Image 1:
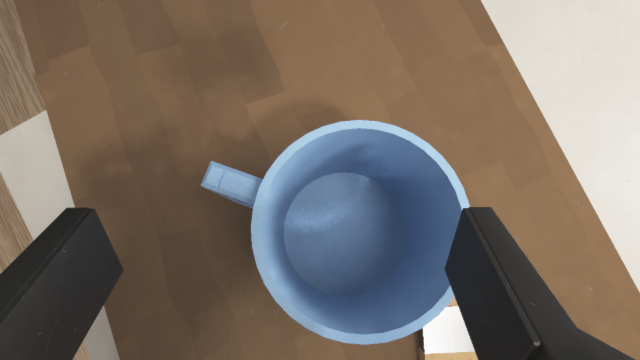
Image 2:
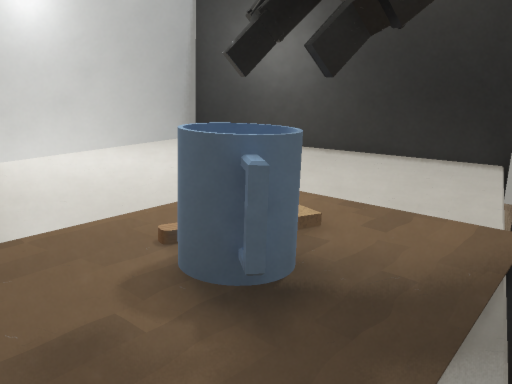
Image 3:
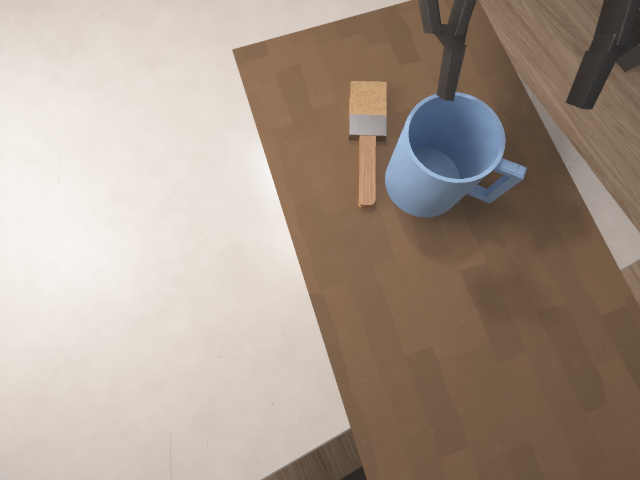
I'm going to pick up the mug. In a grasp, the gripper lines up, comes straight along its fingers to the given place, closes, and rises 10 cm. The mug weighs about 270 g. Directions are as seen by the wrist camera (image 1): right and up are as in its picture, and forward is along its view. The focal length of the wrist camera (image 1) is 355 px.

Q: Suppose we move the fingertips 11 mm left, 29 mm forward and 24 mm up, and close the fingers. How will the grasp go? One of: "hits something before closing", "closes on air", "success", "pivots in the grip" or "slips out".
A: closes on air

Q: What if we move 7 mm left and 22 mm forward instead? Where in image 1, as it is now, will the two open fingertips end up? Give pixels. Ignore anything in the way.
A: [128, 229] and [406, 228]

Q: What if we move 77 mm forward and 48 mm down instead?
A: [204, 312] and [393, 311]

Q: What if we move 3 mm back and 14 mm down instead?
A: [103, 295] and [457, 294]

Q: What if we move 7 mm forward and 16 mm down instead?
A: [124, 292] and [443, 291]
